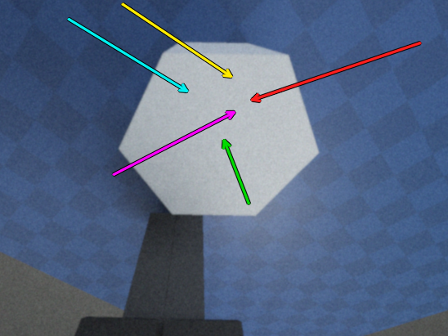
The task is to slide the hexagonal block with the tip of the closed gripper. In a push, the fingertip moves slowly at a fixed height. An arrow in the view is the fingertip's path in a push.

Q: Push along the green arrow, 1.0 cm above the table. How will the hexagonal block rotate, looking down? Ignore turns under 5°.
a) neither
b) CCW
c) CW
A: a
